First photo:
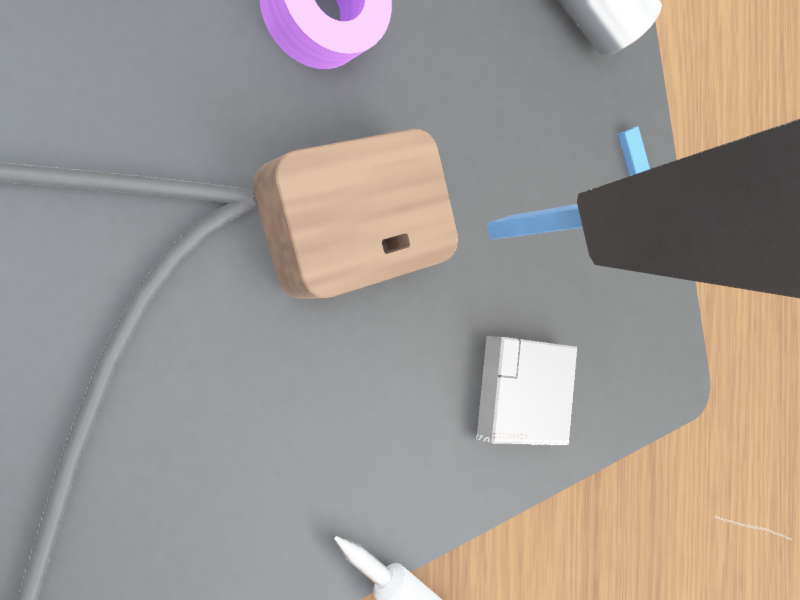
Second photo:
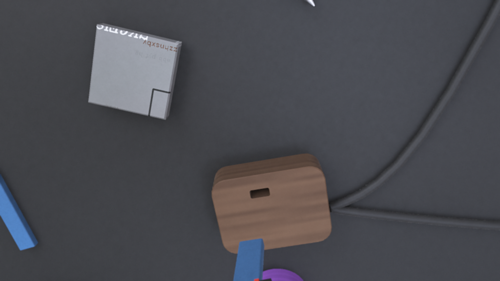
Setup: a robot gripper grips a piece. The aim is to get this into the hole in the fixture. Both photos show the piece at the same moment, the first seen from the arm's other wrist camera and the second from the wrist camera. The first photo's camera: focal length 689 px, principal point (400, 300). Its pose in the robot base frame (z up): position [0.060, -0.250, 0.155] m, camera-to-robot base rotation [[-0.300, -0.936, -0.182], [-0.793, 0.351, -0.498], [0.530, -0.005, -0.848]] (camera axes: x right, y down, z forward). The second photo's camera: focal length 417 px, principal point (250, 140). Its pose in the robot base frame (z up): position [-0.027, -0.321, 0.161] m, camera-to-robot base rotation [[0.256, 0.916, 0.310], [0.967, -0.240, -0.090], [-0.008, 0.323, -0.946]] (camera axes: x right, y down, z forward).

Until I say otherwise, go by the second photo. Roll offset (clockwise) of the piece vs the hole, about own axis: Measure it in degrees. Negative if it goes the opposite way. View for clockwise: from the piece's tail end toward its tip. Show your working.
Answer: Across its tip, its midline runs from (240, 246) to (263, 242)
Matched to the hole, that would run from (239, 245) to (263, 243)
So it's rolled about 2° counterclockwise
Answer: -2

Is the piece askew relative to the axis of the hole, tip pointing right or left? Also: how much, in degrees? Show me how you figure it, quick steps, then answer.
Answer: Tip at (251, 244)
10 mm back along its center line: (249, 264)
If it were straight, that would be at (251, 264)
The difference has a component of 2.0 px left
At about 3.49 px/mm, that's 2.0 / 3.49 = 0.6 mm
Its tail end leans asin(0.6 / 10) = 3° that way, so its tip points right
Answer: Right, 3 deg

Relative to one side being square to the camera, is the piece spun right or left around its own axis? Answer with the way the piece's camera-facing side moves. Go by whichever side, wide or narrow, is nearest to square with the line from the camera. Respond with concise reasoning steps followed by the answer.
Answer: Across its tip, its midline runs from (240, 246) to (263, 242)
Square to the camera, that would run from (239, 243) to (263, 245)
So it's rolled about 18° left
Answer: Left

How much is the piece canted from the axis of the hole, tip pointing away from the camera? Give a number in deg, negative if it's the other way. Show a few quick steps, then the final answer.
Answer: Tip at (251, 244)
10 mm back along its center line: (249, 264)
If it were straight, that would be at (251, 264)
The difference has a component of 0.2 px away from the camera
At about 2.97 px/mm, that's 0.2 / 2.97 = 0.1 mm
Its tail end leans asin(0.1 / 10) = 1° that way, so its tip points towards the camera
Answer: -1

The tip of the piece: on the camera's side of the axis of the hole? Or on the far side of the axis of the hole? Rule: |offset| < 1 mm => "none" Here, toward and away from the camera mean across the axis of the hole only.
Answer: none

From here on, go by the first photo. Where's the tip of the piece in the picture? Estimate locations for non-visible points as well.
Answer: (501, 227)

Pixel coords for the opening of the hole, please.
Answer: (396, 243)

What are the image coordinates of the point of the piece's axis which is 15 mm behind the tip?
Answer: (559, 218)

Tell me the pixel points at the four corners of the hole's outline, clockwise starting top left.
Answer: (381, 239), (407, 232), (410, 246), (384, 254)

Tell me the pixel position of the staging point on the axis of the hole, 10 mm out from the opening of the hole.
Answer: (419, 240)

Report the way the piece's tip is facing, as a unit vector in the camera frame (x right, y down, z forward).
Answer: [-0.58, 0.02, 0.82]

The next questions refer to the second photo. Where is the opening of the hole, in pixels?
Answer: (259, 193)

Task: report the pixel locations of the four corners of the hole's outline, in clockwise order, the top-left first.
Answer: (249, 190), (268, 187), (270, 195), (250, 198)

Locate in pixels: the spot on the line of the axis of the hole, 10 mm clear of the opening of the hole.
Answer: (260, 205)

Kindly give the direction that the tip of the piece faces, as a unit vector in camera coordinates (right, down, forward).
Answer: [0.07, -0.33, 0.94]

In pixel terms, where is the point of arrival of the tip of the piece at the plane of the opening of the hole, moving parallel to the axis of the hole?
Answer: (252, 194)

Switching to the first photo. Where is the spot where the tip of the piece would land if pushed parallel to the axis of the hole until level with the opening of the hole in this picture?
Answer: (406, 241)
